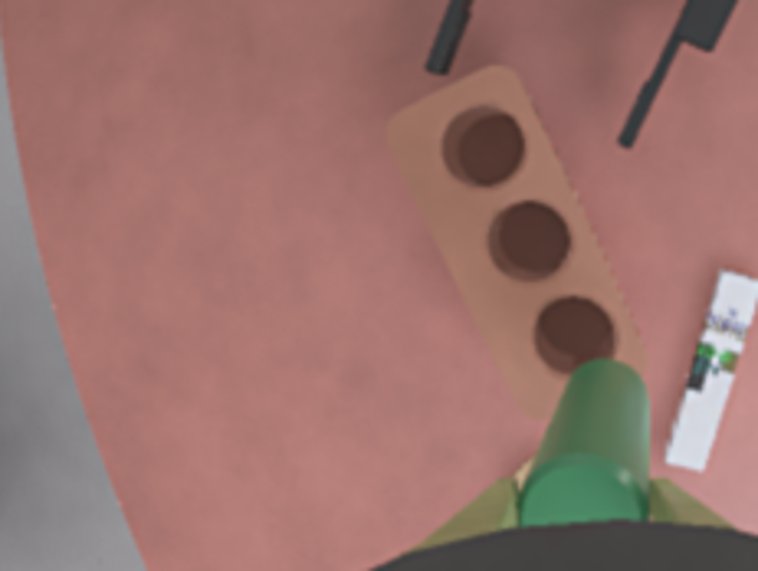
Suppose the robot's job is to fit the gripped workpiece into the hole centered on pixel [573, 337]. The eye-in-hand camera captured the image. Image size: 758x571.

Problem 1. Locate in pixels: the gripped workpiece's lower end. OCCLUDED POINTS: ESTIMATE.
(606, 399)
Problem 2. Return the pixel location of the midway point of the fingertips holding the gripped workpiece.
(583, 493)
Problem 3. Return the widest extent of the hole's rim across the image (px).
82 px
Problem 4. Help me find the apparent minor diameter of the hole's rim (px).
79 px
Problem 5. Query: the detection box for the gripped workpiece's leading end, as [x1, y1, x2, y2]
[569, 362, 643, 434]
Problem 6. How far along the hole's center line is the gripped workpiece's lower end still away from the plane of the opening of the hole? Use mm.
Hard to tell from nearly end-on: about 0 to 25 mm. A look from the side would help.
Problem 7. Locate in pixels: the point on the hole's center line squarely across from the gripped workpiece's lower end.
(572, 349)
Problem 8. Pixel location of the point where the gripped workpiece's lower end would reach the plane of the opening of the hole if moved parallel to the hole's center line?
(605, 383)
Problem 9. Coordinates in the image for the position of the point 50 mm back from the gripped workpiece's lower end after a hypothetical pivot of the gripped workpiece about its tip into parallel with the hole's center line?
(609, 447)
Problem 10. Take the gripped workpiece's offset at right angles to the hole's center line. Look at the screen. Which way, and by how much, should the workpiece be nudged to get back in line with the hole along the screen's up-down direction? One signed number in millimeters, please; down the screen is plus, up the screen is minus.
-18.1 mm
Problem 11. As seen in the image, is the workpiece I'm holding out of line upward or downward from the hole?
downward
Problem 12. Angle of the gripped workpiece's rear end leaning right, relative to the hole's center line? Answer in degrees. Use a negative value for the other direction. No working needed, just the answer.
-4
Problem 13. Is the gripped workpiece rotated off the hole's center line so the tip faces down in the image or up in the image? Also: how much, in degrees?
Down, 1 degree
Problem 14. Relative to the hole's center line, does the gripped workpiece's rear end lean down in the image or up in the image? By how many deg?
Up, 1 degree
